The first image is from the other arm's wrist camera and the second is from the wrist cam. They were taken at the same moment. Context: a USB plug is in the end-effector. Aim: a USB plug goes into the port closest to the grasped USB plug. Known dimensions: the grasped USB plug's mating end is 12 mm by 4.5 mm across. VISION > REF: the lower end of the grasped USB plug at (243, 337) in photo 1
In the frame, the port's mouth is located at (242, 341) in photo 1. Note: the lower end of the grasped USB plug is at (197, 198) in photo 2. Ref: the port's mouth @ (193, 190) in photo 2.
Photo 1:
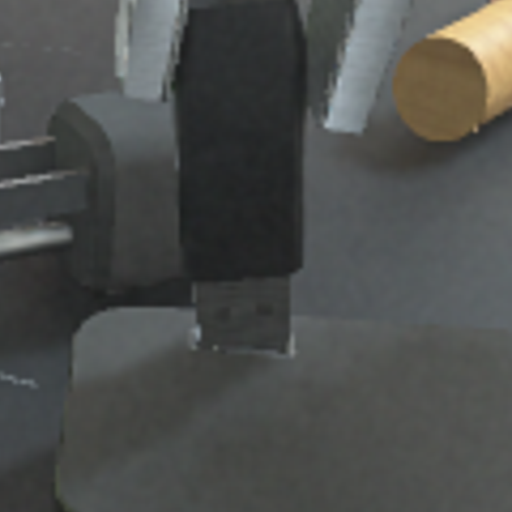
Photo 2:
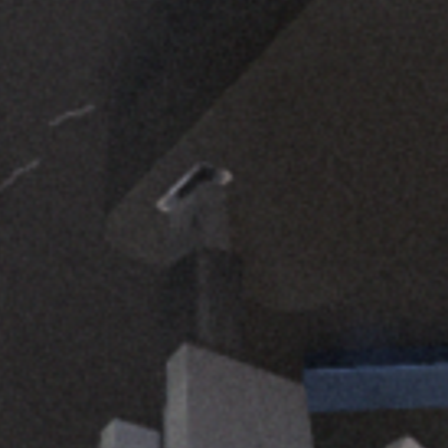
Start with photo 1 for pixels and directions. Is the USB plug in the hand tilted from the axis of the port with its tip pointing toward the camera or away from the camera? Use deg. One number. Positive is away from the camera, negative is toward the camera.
+7

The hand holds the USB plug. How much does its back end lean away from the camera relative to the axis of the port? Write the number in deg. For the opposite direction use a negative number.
-7

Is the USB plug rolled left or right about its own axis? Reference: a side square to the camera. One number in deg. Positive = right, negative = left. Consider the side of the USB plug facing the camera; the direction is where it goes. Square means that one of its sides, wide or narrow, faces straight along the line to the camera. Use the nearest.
+4

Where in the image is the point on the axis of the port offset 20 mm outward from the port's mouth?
(261, 203)

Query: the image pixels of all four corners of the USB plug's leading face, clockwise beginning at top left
(196, 330), (287, 323), (290, 343), (198, 351)

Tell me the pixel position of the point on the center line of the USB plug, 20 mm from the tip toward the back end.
(240, 205)

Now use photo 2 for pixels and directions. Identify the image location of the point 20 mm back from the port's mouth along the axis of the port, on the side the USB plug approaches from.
(194, 295)

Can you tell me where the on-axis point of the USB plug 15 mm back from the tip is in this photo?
(199, 284)

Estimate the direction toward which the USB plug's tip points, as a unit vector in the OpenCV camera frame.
[-0.02, -0.96, 0.29]

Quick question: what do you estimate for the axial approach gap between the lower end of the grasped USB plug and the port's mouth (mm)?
1.2 mm

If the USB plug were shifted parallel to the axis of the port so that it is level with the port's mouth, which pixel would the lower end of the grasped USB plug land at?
(196, 192)

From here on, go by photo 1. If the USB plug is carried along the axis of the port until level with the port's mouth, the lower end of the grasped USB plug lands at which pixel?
(242, 344)

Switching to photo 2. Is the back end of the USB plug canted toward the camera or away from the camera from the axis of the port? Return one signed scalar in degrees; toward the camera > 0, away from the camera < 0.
-10

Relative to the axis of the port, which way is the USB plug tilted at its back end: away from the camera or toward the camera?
Away
